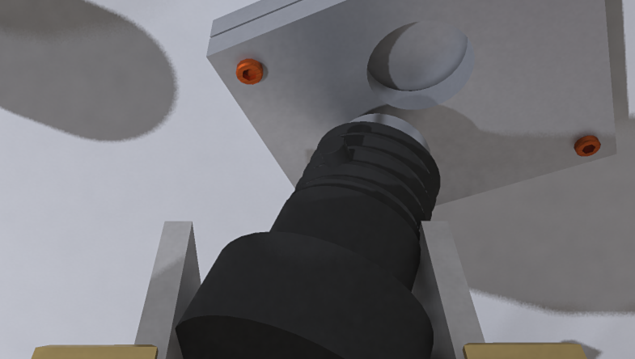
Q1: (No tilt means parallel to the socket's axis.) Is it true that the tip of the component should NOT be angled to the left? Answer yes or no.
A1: no

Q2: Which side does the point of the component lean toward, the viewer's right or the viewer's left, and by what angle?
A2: The viewer's right, 21°

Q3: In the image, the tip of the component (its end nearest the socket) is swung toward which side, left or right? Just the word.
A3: right

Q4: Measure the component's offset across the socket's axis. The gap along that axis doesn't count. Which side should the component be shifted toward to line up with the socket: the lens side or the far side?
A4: the lens side

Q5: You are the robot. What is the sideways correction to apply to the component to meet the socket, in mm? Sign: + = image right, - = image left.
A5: +9.1 mm

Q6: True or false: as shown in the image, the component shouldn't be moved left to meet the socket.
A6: True
